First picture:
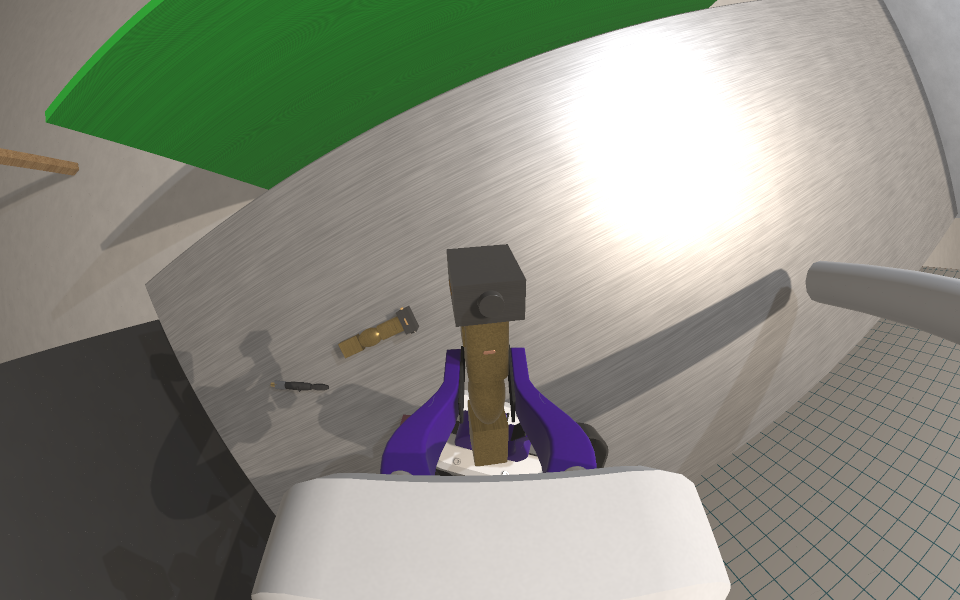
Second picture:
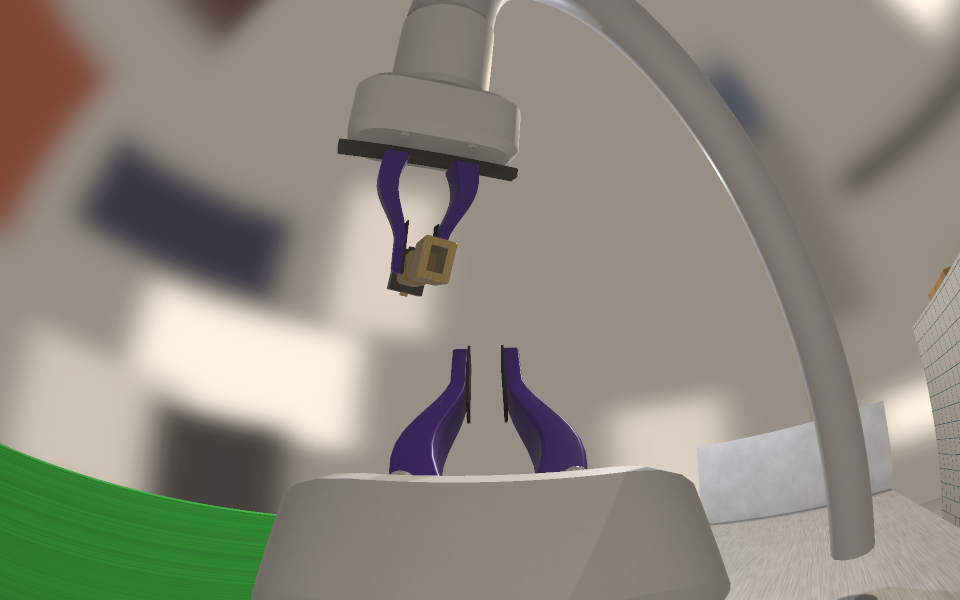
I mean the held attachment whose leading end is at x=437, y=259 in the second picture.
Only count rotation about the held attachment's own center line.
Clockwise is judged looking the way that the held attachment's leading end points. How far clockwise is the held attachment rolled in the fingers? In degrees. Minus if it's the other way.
-8.0

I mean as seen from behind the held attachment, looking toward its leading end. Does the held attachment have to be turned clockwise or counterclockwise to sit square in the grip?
clockwise

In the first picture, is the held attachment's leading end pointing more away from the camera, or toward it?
away
